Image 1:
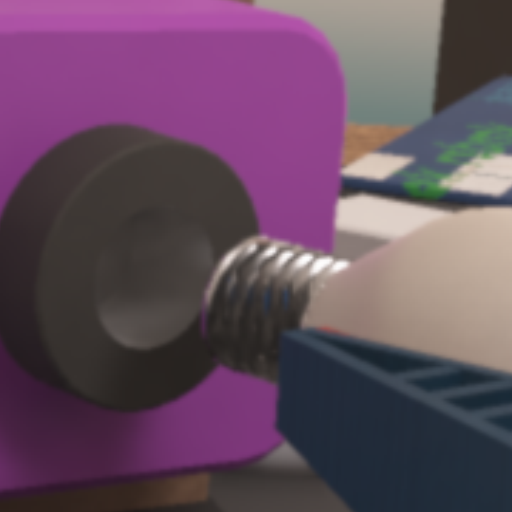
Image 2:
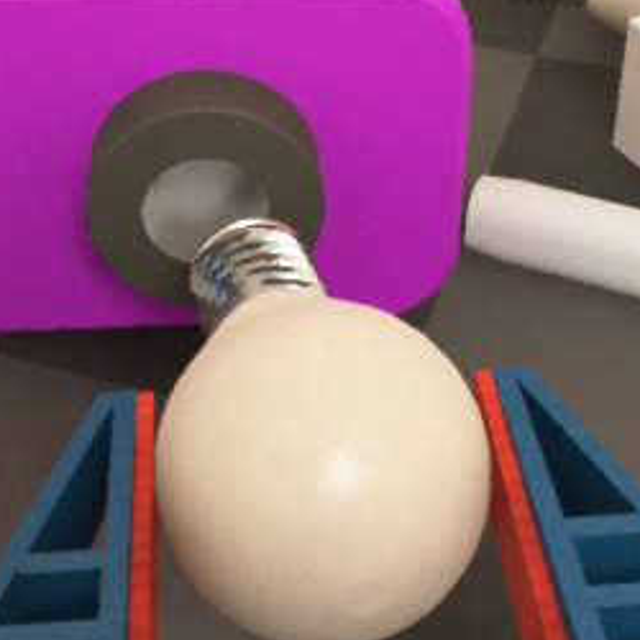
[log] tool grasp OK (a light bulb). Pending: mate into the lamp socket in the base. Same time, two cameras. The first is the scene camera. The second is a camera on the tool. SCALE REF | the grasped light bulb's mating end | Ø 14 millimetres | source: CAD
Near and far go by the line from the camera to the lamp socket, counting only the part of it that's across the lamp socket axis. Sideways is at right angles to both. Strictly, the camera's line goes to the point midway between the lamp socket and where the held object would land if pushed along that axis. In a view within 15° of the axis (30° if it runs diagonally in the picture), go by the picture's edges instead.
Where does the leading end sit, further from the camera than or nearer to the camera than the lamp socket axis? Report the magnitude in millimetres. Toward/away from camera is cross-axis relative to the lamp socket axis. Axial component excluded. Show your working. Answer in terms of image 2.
Image 2: leading end at x=249, y=266, lamp socket at x=205, y=212
Image 1: leading end at x=245, y=302, lamp socket at x=154, y=276
Let g be the gap along the axis, d the offset away from image 2's camera, and s the offset to the right in image 2
s ≈ 4.6 mm
In image 2 it looks 6.1 mm out along the axis: 0.56 g + 0.83 d - 0.02 s = 6.1
In image 1 it looks -0.7 mm across the axis (down is positive): 0.93 d - 0.36 s = -0.7
Solving: g = 9.5 mm, d = 1.0 mm
Final answer: further, 1.0 mm
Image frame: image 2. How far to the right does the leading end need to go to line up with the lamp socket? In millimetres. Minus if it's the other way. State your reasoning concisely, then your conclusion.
Leading end at x=249, y=266, lamp socket at x=205, y=212
Gap along the axis ≈ 9.4 mm
Pushed straight in, it lands at x=245, y=218
Its miss has a component of 39.5 px to the right
Scale that way ≈ 8.56 px/mm
Offset = 39.5 / 8.56 = 4.6 mm
Final answer: -4.6
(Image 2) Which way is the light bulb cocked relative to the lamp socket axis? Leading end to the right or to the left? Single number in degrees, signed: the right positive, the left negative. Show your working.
Leading end at x=249, y=266
30 mm back along its center line: x=316, y=453
If it were straight, that would be at x=262, y=458
The difference has a component of 53.7 px to the right
At about 10.68 px/mm, that's 53.7 / 10.68 = 5.0 mm
Its back end leans asin(5.0 / 30) = 10° that way, so its leading end points to the left
Final answer: -10
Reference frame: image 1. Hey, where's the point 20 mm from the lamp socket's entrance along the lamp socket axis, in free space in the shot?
x=275, y=321
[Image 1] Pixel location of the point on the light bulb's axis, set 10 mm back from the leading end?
x=320, y=324
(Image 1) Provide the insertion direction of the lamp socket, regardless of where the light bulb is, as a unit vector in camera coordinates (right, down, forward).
[-0.66, -0.11, 0.74]
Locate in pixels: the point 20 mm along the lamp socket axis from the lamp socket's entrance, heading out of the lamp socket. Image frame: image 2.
x=209, y=321
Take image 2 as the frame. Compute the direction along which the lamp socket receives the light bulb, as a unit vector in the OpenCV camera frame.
[-0.05, -0.47, 0.88]
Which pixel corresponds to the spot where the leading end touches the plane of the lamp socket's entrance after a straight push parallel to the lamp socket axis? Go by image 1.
x=190, y=282
